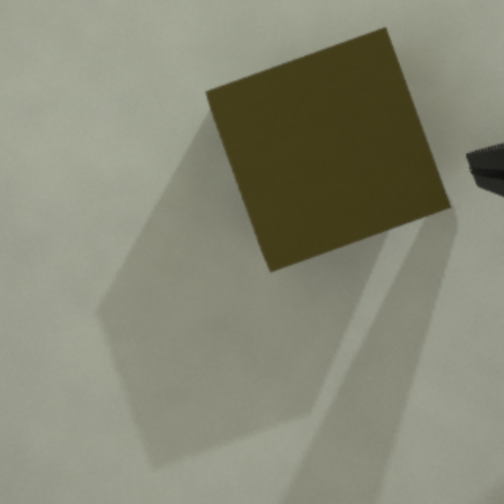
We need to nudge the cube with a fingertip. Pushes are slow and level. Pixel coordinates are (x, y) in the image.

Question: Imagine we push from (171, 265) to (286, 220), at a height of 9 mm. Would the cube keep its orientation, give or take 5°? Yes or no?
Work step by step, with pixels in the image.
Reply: In the image, it goes mostly right.
The center of mass is at (315, 152). Projected to the push's height, it's at (309, 153).
The push's line passes below the center of mass.
Pushing right, below the center of mass, turns it counterclockwise.
Answer: No
